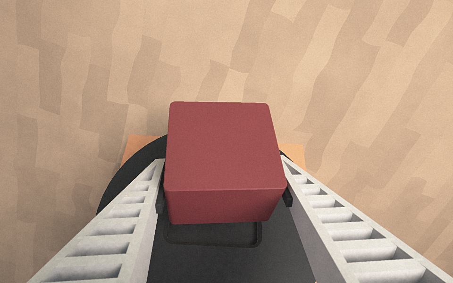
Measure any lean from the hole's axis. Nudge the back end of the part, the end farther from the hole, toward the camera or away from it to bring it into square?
Toward the camera

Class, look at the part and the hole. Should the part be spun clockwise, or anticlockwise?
clockwise

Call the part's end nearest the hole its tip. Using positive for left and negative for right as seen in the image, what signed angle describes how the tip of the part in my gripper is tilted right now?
2°

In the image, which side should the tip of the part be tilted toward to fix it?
Right

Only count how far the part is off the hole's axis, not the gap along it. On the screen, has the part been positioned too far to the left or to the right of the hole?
It has been positioned too far to the right.
